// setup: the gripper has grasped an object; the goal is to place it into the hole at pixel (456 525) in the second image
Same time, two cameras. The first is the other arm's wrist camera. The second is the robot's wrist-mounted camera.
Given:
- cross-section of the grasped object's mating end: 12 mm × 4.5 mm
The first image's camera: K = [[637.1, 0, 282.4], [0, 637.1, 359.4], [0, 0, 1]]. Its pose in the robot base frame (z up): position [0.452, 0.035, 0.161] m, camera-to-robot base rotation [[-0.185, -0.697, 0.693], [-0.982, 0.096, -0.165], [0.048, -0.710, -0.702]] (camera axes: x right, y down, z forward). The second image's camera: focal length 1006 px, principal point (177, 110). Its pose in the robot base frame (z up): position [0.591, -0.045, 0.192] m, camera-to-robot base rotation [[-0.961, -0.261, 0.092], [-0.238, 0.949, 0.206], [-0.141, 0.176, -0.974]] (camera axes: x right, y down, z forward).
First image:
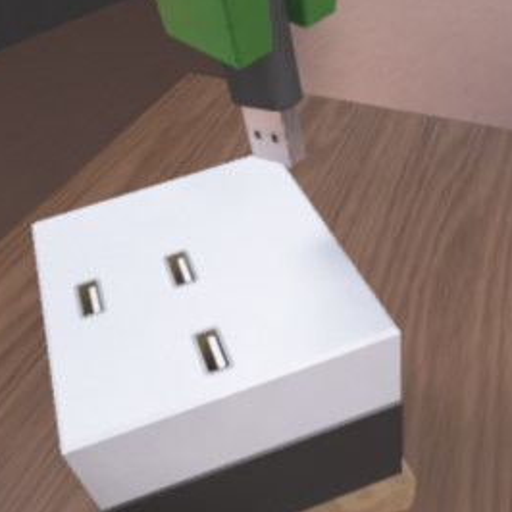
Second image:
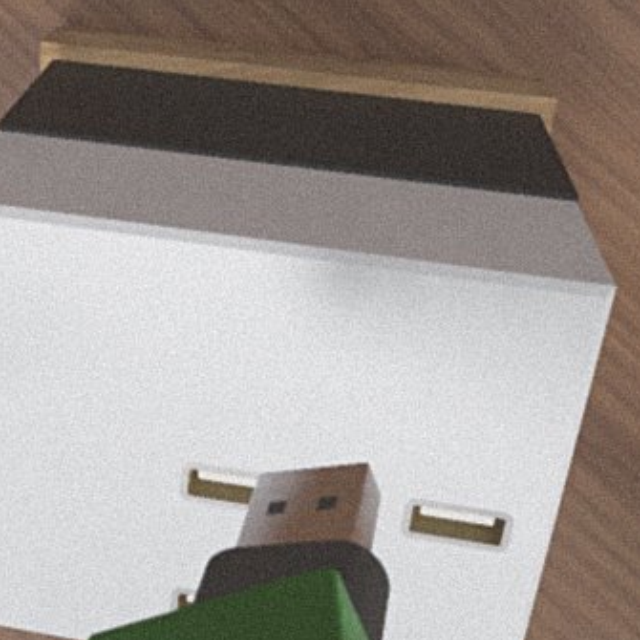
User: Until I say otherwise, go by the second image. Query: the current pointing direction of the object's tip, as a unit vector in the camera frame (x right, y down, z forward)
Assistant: [0.30, -0.37, 0.88]
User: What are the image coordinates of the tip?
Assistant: (319, 483)
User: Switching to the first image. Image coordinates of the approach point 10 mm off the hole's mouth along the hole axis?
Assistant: (201, 317)
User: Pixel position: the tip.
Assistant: (279, 158)
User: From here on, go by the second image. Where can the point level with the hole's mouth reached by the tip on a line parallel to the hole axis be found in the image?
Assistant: (325, 334)
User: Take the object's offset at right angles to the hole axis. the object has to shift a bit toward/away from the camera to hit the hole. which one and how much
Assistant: away, 30 mm
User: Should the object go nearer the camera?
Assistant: No
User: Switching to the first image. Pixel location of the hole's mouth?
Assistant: (211, 350)
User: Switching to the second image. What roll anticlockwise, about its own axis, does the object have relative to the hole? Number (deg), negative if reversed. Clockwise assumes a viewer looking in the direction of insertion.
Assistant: 26
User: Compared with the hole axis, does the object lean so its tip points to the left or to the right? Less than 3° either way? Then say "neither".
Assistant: right
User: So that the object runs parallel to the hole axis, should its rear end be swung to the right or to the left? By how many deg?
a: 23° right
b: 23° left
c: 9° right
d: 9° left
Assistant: c
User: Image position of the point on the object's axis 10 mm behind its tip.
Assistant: (300, 557)
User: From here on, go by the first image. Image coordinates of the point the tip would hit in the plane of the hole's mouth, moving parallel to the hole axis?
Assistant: (294, 257)
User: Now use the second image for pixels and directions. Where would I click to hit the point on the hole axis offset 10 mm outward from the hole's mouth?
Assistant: (464, 584)
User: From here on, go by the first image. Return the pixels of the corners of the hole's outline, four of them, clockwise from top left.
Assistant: (194, 335), (215, 328), (230, 365), (208, 373)
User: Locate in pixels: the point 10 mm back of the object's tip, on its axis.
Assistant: (269, 111)
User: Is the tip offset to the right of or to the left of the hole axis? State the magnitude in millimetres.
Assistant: 23 mm right
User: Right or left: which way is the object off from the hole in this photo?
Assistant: It's off to the right.
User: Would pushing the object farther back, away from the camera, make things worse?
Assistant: Yes
